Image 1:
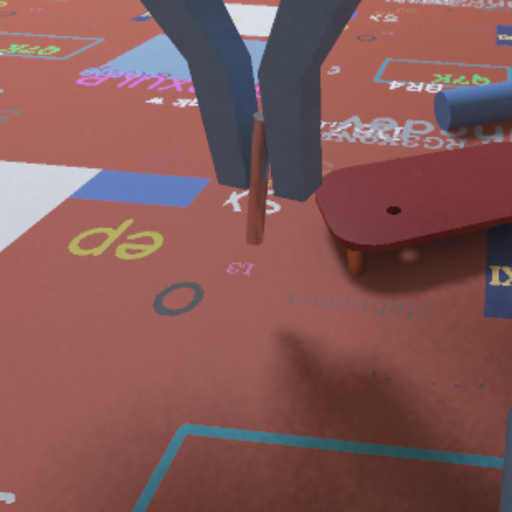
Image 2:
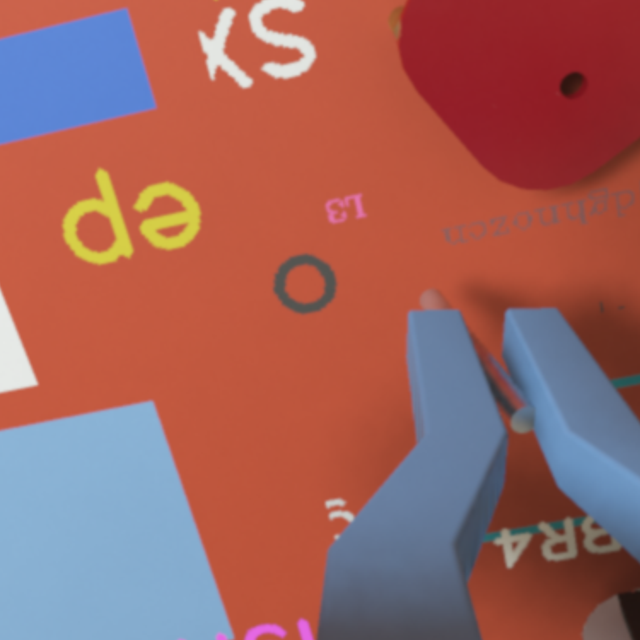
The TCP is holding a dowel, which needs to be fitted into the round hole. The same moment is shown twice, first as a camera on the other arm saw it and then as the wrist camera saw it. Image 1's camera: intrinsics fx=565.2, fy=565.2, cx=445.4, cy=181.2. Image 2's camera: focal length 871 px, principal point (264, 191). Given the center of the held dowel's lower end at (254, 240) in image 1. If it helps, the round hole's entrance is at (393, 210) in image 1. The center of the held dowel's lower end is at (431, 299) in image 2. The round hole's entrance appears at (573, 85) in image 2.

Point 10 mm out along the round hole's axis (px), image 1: (393, 181)
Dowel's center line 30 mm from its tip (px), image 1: (261, 137)
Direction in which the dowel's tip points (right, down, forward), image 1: [-0.23, 0.81, 0.54]
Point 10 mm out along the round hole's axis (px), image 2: (594, 102)
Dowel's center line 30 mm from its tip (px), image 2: (507, 397)
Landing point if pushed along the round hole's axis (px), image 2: (424, 278)
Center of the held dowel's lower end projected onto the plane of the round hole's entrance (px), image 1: (258, 264)

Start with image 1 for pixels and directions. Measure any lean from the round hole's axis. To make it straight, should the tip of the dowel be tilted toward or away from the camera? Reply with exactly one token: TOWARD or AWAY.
TOWARD

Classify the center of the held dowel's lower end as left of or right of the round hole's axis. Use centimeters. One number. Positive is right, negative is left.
-3.8

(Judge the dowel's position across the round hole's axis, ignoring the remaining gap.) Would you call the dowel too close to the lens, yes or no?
Yes

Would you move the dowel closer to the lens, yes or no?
No
